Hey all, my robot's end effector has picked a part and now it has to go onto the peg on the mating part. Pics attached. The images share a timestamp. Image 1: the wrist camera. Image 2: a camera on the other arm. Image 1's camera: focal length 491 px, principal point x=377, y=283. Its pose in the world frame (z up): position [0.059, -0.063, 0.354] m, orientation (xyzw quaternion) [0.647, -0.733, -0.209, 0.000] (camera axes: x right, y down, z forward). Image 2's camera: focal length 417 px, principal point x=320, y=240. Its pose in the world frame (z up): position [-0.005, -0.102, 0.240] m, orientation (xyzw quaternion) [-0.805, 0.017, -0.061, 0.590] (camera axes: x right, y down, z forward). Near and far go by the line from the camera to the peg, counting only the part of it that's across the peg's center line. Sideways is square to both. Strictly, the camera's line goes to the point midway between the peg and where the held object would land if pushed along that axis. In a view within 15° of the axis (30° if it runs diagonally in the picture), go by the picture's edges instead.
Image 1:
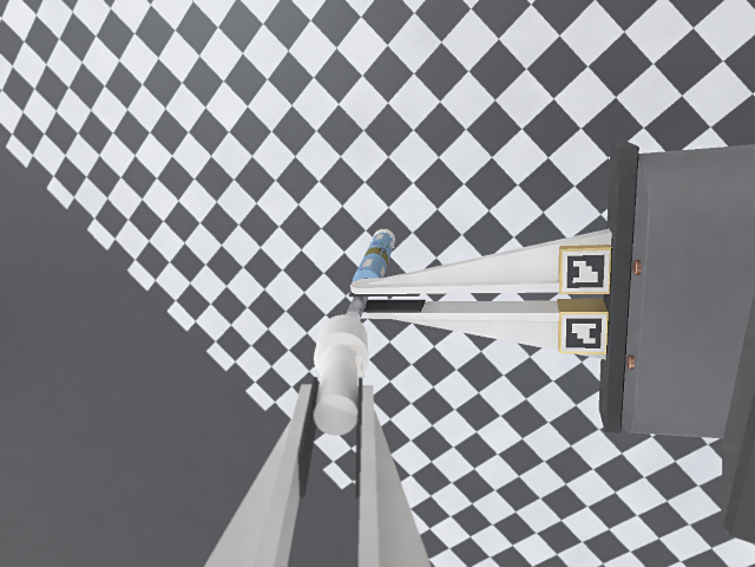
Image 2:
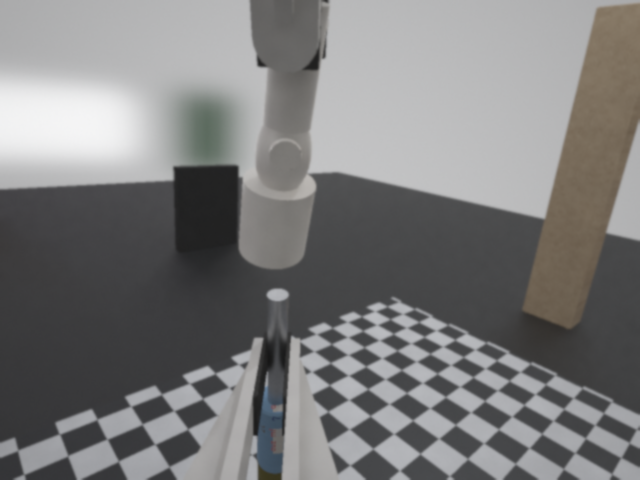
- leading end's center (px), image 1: x=343, y=338
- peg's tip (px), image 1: x=352, y=318
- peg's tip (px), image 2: x=277, y=294
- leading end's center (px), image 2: x=271, y=248
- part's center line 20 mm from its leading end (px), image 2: x=279, y=181
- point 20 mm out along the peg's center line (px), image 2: x=278, y=229
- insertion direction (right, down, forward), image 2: [-0.05, 0.89, 0.45]
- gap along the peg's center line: 13.5 mm
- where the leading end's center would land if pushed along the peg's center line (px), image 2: x=271, y=291
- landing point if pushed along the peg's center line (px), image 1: x=349, y=322
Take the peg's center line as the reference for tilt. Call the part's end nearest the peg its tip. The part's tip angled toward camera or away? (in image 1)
away
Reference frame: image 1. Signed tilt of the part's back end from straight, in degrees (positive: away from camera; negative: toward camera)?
-9.7°
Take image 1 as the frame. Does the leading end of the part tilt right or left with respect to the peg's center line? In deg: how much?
5.3° left
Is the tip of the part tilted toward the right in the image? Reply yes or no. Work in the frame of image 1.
no
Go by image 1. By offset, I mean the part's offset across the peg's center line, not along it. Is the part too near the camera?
No
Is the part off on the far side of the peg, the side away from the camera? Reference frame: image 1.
Yes
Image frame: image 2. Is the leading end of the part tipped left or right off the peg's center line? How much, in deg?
5.5° left
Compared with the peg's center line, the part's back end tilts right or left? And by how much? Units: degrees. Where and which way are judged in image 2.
5.5° right
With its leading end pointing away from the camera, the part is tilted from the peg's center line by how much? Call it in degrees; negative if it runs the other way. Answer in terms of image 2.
+9.6
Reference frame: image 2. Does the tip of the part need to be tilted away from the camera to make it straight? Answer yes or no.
no
